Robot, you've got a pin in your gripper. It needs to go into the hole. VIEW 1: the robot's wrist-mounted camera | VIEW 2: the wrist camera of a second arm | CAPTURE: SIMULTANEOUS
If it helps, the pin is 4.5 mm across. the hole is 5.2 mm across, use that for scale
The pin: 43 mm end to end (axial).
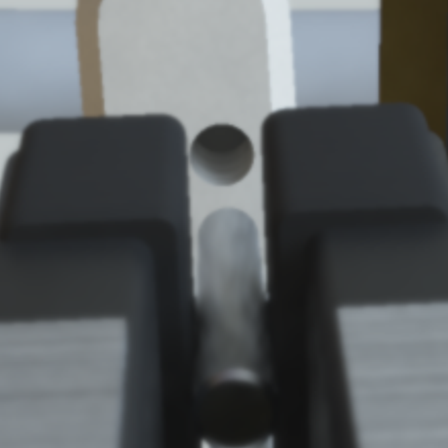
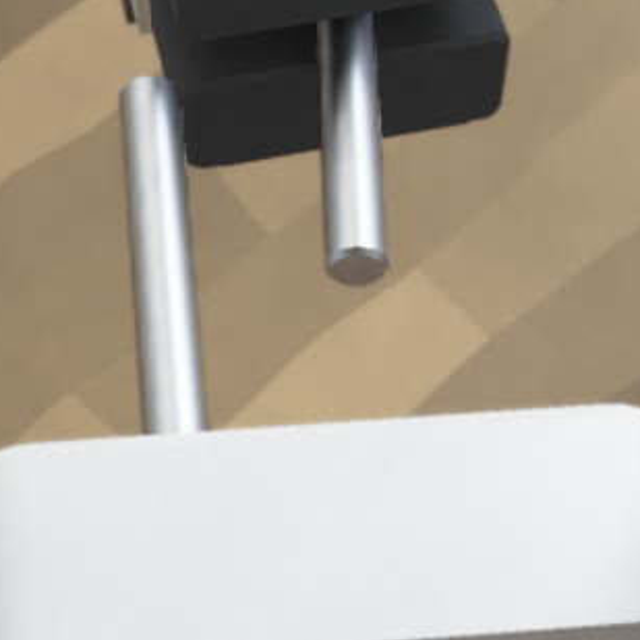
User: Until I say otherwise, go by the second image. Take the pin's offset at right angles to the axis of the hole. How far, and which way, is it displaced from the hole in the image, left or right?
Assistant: 2.4 mm left

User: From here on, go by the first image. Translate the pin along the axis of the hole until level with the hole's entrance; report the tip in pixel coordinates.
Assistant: (225, 184)

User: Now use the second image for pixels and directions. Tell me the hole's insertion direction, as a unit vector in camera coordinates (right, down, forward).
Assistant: [0.10, 0.84, -0.54]

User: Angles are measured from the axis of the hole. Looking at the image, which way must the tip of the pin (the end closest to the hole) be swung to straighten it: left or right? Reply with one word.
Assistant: right

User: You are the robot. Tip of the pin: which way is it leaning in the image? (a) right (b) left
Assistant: b

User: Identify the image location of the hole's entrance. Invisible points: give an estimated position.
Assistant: (421, 451)

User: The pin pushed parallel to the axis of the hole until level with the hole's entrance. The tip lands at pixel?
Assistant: (383, 453)

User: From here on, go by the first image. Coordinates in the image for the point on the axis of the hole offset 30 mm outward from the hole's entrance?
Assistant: (226, 268)

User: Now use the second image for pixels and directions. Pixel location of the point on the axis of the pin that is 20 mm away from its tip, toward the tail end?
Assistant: (346, 51)

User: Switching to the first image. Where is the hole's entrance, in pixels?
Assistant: (221, 155)

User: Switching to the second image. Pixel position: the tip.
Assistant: (357, 270)

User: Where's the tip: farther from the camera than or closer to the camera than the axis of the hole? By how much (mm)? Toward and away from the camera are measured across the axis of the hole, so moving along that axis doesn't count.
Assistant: closer, 0.5 mm

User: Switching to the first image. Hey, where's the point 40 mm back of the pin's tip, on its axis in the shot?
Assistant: (235, 397)

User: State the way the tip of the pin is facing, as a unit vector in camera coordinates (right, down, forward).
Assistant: [-0.02, -0.12, 0.99]

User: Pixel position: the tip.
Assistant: (228, 236)

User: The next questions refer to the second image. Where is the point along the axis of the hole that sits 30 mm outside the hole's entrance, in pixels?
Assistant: (365, 98)

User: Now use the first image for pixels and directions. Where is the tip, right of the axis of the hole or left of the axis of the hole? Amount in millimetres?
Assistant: right, 0.3 mm
